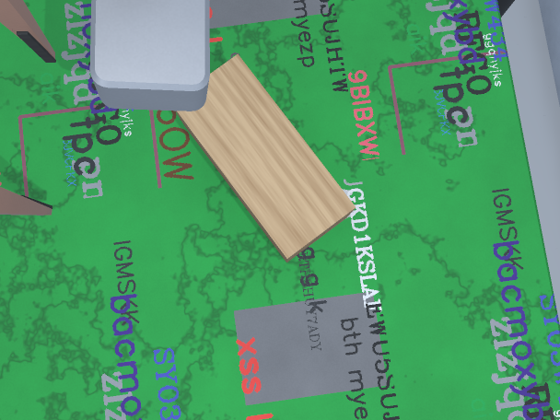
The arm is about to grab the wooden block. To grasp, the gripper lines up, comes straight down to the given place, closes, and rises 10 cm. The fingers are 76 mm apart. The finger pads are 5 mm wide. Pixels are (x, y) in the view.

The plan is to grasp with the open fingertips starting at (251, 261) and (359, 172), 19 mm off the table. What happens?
It's held firmly, and lifts cleanly.
